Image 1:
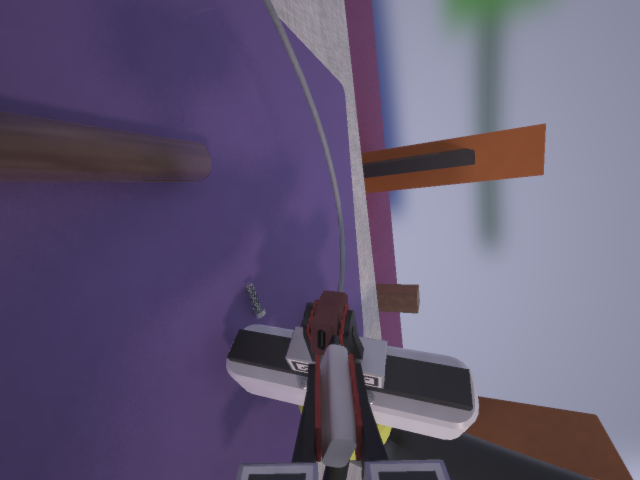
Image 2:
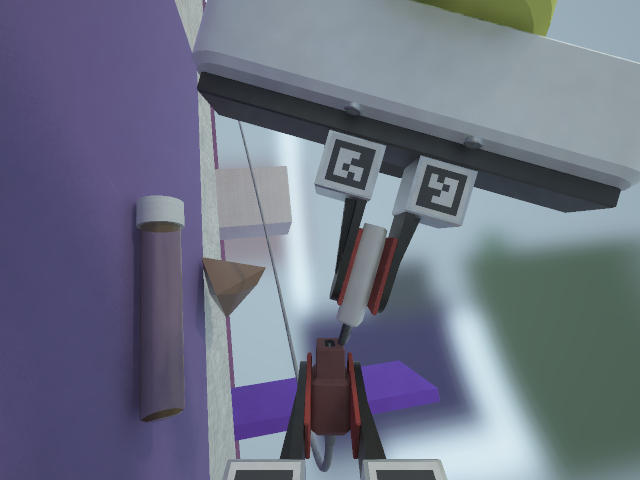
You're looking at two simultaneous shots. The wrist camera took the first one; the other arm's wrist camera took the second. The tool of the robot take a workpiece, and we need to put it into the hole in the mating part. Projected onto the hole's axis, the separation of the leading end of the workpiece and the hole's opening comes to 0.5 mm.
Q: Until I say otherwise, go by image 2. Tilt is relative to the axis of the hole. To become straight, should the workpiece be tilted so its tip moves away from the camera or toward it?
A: It should be tilted so its tip moves toward the camera.
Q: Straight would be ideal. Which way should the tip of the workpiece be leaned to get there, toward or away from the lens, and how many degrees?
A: Toward the lens, 5°
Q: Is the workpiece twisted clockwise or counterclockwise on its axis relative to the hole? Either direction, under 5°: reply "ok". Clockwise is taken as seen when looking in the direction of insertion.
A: clockwise
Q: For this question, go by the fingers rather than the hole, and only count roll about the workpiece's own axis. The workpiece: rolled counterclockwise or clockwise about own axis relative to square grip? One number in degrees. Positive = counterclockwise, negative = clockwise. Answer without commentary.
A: -18
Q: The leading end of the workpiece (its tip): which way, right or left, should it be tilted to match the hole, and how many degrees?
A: Right, 16°
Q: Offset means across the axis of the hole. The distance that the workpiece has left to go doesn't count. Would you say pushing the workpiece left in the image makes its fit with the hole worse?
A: No
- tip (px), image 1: (332, 342)
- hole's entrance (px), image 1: (321, 339)
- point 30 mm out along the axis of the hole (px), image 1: (292, 406)
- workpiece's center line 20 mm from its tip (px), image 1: (335, 390)
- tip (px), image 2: (343, 341)
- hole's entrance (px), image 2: (329, 343)
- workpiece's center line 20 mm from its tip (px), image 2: (360, 281)
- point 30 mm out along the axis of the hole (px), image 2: (329, 248)
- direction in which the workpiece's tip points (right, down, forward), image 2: [-0.28, 0.96, 0.01]
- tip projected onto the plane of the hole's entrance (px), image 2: (343, 343)
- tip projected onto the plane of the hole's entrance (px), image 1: (332, 342)
